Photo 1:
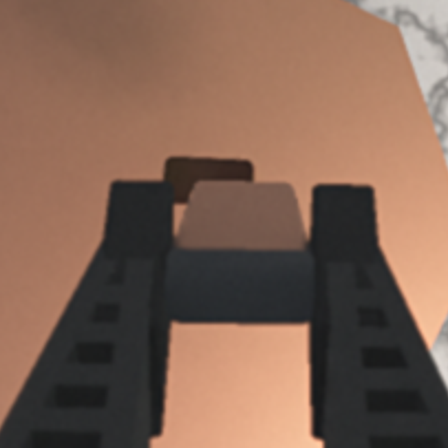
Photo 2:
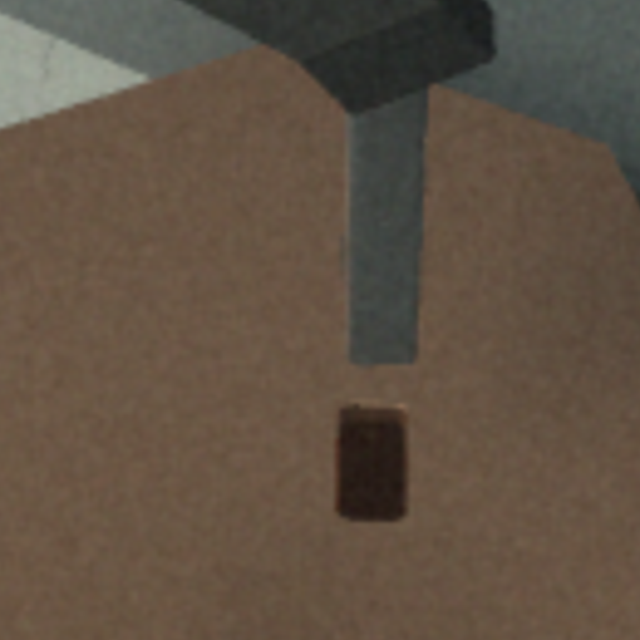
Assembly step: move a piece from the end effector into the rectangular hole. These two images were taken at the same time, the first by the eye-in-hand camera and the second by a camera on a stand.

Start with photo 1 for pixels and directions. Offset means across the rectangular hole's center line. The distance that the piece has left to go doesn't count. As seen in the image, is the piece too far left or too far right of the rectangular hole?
Too far right
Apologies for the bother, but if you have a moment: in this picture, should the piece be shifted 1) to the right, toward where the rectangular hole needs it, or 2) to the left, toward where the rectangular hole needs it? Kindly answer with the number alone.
2
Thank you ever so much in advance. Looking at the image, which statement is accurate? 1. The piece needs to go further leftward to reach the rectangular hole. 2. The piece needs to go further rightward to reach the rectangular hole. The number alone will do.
1
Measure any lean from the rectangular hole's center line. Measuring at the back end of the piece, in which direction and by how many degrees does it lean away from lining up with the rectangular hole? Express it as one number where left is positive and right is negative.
+4.0°
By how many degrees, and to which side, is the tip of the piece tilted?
4.0° to the right
